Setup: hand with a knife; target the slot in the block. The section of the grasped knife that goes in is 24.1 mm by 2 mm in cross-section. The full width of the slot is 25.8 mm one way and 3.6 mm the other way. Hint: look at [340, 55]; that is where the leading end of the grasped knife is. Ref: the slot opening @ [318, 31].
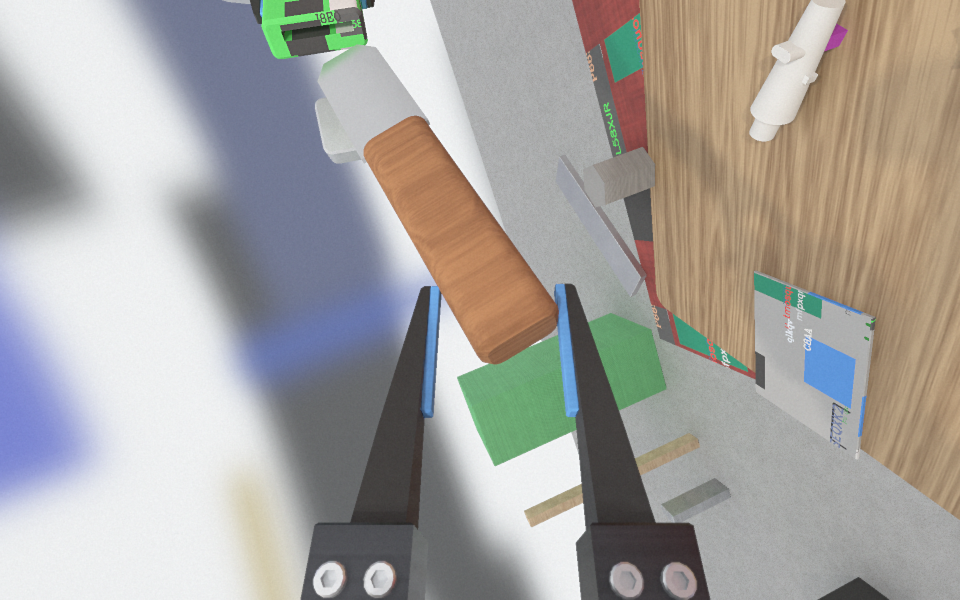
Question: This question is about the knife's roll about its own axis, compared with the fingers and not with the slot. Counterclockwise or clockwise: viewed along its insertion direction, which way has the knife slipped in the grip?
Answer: It has slipped counterclockwise in the grip.

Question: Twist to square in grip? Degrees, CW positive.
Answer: +13°

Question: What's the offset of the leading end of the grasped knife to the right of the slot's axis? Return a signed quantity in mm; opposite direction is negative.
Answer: 7.2

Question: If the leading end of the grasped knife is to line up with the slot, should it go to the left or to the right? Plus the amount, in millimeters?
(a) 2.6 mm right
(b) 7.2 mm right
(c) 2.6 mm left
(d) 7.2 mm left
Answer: d

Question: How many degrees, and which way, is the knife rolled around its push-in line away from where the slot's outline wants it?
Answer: 13° counterclockwise.

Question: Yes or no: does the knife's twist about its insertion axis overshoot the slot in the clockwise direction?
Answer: No

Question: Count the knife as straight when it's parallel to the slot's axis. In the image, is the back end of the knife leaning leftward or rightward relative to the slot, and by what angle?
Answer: Rightward, 15°

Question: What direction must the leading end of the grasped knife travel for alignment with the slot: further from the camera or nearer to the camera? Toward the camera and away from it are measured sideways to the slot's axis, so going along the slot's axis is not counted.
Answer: Nearer

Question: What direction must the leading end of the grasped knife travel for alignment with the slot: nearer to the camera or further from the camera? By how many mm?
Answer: 2.6 mm nearer

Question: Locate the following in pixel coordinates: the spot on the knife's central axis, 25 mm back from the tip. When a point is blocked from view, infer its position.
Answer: [364, 92]

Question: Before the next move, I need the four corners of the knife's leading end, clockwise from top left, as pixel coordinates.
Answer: [323, 63], [357, 44], [358, 46], [324, 66]

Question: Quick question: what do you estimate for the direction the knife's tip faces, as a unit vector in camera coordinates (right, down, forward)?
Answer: [-0.46, -0.75, 0.48]

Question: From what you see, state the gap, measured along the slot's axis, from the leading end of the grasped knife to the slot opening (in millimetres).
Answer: 11.3

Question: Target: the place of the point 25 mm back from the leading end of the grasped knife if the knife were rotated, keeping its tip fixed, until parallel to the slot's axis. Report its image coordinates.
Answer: [345, 94]

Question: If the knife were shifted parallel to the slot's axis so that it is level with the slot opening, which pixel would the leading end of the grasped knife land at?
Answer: [339, 39]

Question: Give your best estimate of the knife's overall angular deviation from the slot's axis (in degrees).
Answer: 15
